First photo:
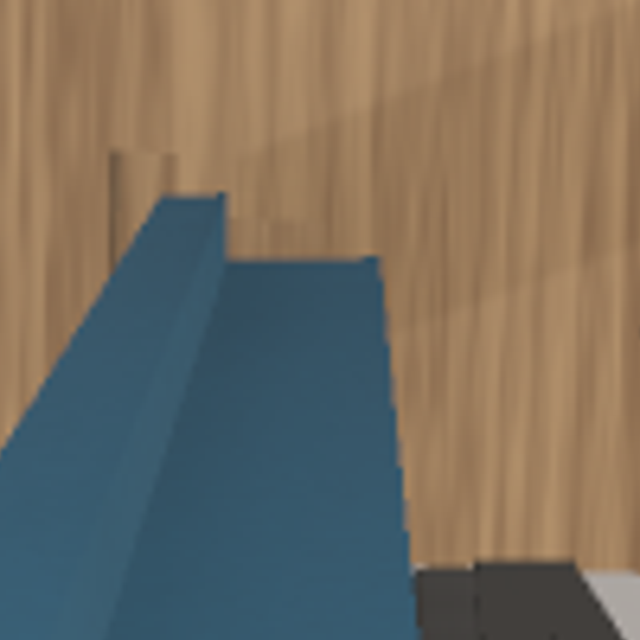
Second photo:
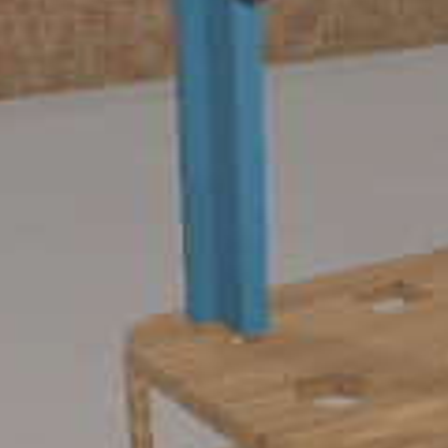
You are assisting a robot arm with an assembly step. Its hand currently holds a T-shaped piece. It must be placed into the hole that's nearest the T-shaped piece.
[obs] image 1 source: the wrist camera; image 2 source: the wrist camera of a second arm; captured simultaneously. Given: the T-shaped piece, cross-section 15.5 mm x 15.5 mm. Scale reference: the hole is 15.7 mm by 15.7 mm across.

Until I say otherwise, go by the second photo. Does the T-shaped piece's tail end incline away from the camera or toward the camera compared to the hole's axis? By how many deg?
Toward, 2°
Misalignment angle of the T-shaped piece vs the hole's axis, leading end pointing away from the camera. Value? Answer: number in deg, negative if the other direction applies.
2
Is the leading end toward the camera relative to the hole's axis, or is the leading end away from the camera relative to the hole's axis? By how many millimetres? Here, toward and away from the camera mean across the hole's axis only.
Toward, 5.0 mm
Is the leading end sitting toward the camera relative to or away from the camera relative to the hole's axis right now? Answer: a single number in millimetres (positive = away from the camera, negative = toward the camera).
-5.0
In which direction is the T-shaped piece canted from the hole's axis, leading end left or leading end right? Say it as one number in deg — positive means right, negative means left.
-1
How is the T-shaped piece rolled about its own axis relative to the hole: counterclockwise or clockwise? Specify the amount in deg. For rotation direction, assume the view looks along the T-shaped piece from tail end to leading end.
Counterclockwise, 2°
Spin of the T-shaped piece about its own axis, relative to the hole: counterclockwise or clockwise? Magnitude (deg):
Counterclockwise, 2°
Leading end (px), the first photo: (272, 300)
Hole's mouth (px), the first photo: (215, 260)
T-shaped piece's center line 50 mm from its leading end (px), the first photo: (236, 498)
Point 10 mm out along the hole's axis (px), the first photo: (199, 284)
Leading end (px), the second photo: (236, 321)
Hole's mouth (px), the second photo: (235, 332)
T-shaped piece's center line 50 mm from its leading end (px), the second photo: (229, 89)
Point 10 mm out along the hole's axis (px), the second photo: (233, 288)
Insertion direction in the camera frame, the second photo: [0.02, 0.96, 0.29]
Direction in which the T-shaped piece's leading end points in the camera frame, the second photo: [0.00, 0.95, 0.32]
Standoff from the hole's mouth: 4.2 mm
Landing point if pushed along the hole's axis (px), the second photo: (237, 340)
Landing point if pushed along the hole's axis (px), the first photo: (276, 289)
